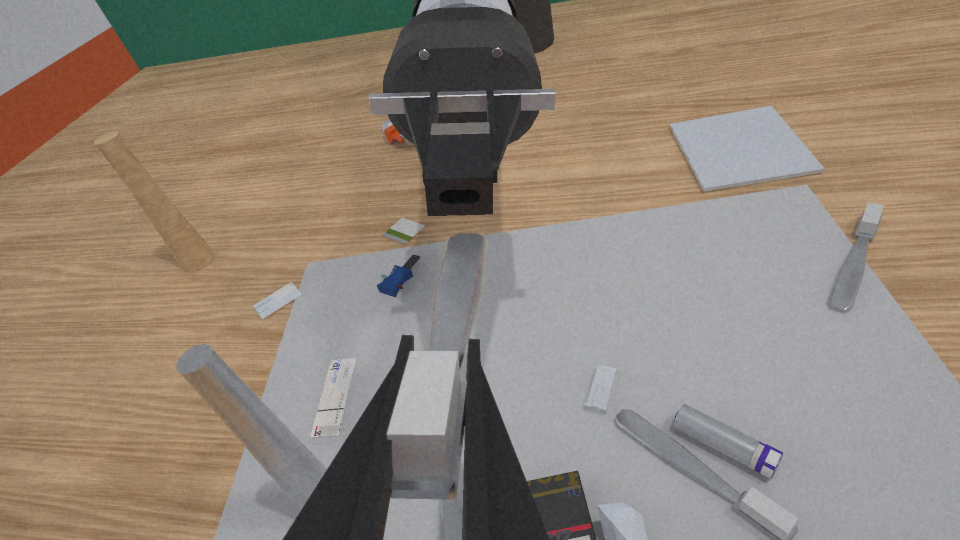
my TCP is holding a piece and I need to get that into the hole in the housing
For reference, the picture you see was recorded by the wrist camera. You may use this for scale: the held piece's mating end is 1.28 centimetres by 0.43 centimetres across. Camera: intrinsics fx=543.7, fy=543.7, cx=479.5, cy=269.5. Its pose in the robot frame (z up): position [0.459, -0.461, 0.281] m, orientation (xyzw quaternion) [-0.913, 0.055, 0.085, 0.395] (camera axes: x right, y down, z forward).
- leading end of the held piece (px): (468, 237)
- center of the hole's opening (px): (459, 197)
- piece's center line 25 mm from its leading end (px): (461, 276)
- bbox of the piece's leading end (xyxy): [456, 233, 480, 240]
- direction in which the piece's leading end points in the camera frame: [0.06, -0.48, 0.88]
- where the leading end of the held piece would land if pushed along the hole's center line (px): (468, 196)
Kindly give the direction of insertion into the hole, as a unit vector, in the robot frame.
[0.00, 1.00, -0.09]
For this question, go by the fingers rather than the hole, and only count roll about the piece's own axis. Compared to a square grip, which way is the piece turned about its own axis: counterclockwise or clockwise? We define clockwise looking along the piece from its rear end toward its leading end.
counterclockwise
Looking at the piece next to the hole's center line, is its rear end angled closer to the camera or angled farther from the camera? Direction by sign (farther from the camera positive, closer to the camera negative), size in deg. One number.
-8.9
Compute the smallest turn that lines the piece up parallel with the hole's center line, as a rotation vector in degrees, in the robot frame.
[10, 0, 2]
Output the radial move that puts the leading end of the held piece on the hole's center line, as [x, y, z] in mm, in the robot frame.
[-3.1, 0.0, 0.5]
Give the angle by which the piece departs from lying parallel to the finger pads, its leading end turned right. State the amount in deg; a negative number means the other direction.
3.7
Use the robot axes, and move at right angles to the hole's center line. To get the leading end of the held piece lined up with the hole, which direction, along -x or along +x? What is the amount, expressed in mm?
3 mm -x
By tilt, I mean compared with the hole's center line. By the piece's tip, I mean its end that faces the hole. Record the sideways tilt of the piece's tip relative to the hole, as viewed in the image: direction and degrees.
Right, 4.5°
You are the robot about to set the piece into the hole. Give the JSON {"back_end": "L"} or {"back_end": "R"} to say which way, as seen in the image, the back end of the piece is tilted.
{"back_end": "L"}
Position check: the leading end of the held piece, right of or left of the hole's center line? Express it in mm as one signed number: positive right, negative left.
3
